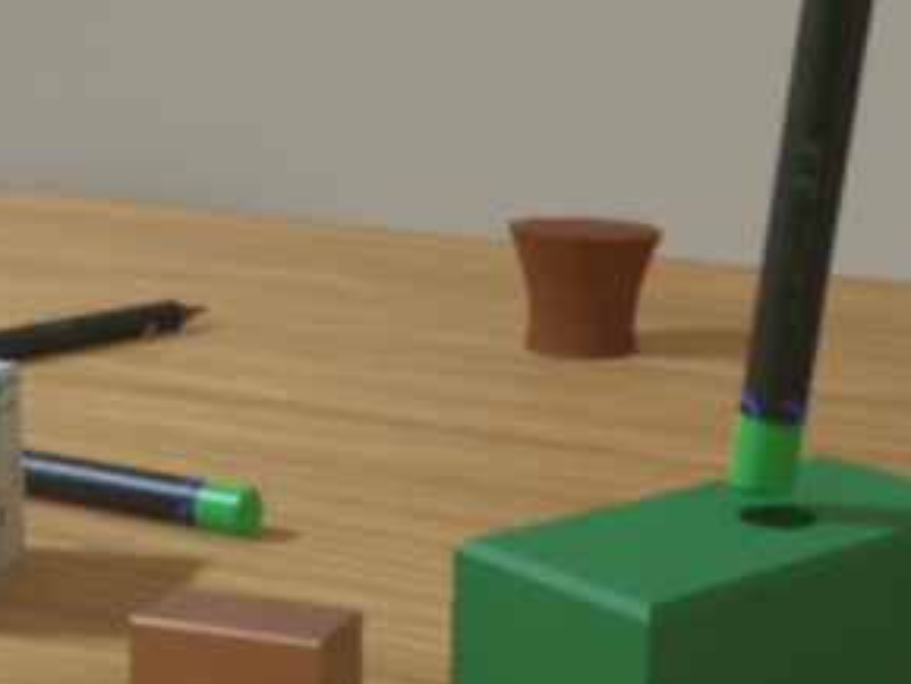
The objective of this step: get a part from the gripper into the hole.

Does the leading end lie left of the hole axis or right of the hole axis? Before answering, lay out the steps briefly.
Leading end at (760, 488), hole at (778, 516)
Gap along the axis ≈ 3.7 mm
Pushed straight in, it lands at (759, 508)
Its miss has a component of 19.4 px left
Scale that way ≈ 5.81 px/mm
Offset = 19.4 / 5.81 = 3.3 mm
Final answer: left
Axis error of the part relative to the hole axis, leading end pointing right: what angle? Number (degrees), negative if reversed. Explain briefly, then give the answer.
Leading end at (760, 488)
50 mm back along its center line: (805, 203)
If it were straight, that would be at (778, 200)
The difference has a component of 27.3 px right
At about 5.99 px/mm, that's 27.3 / 5.99 = 4.6 mm
Its back end leans asin(4.6 / 50) = 5° that way, so its leading end points left
Final answer: -5
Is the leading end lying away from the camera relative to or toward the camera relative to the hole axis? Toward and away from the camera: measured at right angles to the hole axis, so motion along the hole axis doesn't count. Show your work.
Leading end at (760, 488), hole at (778, 516)
Gap along the axis ≈ 3.7 mm
Pushed straight in, it lands at (759, 508)
Its miss has a component of 6.8 px away from the camera
Scale that way ≈ 1.63 px/mm
Offset = 6.8 / 1.63 = 4.2 mm
Final answer: away
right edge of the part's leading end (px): (788, 492)
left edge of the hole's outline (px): (736, 514)
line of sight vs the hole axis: 74°
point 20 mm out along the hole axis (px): (785, 403)
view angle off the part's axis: 75°
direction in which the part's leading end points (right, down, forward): [-0.14, 0.97, 0.21]
